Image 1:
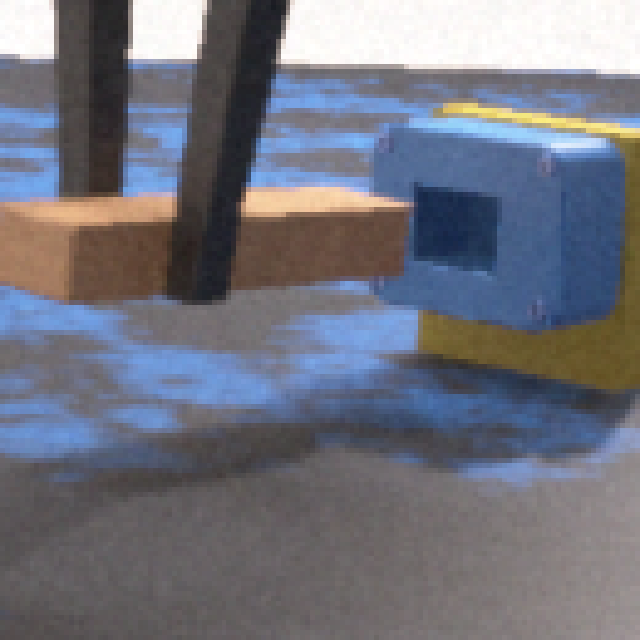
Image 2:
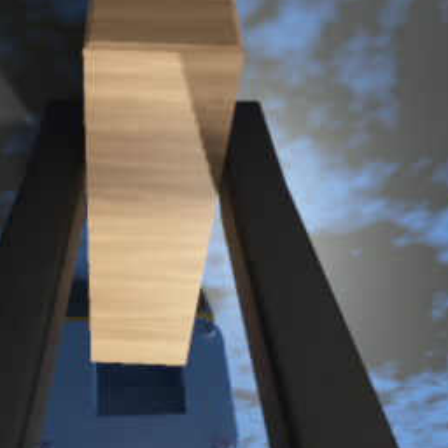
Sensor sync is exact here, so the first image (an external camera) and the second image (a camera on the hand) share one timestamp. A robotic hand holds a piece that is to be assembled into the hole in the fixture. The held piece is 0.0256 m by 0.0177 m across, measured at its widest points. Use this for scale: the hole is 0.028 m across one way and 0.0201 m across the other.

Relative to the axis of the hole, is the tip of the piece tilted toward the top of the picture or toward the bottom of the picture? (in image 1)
down
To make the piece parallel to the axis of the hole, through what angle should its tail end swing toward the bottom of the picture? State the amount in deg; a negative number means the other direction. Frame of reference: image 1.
2
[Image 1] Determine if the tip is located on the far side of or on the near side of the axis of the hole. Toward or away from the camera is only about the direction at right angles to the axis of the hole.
near side
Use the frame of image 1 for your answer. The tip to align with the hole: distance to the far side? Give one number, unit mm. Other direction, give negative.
1.0
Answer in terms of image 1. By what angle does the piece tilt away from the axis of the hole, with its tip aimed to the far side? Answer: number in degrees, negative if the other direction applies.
-1
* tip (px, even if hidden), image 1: (370, 230)
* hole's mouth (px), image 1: (453, 229)
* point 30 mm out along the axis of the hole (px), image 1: (379, 238)
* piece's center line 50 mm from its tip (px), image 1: (227, 240)
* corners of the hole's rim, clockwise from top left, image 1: (414, 184), (498, 198), (493, 276), (409, 260)
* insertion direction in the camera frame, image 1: [0.58, -0.02, 0.82]
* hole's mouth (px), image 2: (138, 382)
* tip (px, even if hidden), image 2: (138, 334)
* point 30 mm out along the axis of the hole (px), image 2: (139, 334)
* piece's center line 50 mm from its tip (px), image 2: (146, 228)
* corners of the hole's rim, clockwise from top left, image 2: (95, 353), (179, 351), (185, 412), (95, 415)
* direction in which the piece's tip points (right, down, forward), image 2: [-0.02, 0.73, 0.69]
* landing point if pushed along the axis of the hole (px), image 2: (137, 389)
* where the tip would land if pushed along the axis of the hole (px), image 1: (455, 221)
